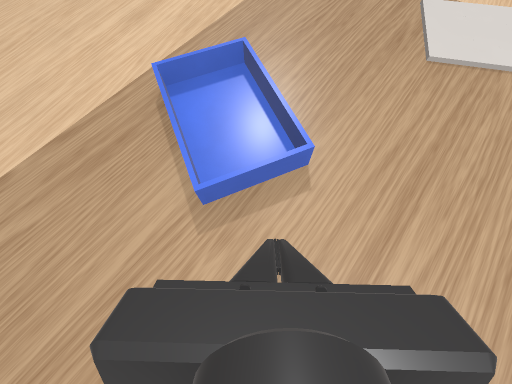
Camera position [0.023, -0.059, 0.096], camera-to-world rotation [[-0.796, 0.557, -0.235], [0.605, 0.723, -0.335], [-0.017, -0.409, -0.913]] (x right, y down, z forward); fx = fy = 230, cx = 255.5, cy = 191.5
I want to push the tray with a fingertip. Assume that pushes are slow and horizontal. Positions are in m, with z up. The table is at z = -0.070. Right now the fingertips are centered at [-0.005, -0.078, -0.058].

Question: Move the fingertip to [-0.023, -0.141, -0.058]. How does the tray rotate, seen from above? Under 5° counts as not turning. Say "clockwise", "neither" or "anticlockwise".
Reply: neither
